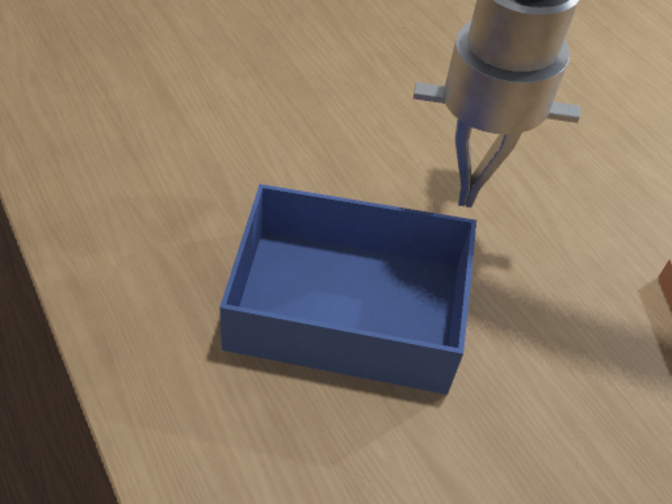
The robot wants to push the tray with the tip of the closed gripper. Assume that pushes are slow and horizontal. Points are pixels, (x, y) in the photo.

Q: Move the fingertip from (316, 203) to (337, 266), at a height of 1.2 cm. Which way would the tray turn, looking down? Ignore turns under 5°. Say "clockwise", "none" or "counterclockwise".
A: none
